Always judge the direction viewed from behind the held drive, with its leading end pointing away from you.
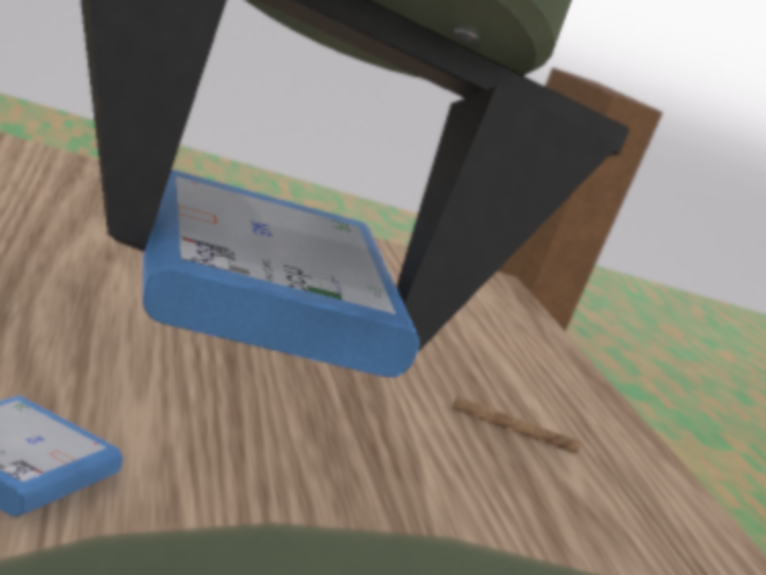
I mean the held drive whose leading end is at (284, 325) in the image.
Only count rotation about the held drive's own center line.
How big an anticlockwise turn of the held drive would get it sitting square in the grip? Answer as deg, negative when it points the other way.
7
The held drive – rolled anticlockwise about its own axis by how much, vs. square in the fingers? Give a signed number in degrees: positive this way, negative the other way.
-7
